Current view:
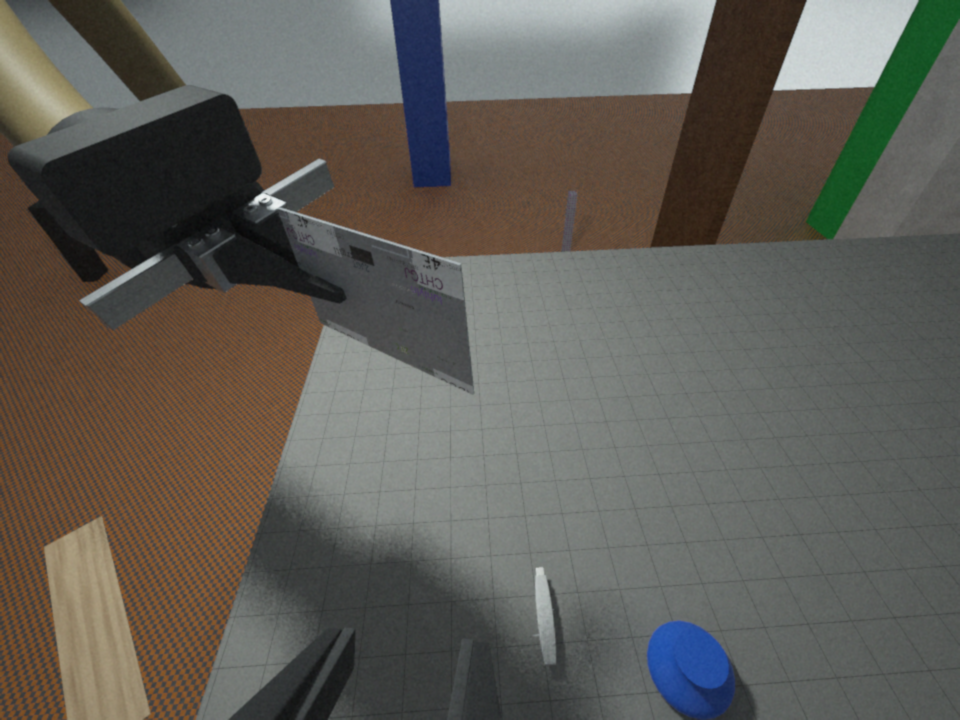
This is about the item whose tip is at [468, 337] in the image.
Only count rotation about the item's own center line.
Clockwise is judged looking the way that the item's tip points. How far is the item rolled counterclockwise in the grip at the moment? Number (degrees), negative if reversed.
8

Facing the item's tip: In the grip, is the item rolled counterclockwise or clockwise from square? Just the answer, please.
Clockwise

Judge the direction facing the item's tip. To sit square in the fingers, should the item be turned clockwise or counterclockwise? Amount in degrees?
Counterclockwise, 8°

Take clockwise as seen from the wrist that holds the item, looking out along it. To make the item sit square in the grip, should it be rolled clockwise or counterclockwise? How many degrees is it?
Clockwise, 8°
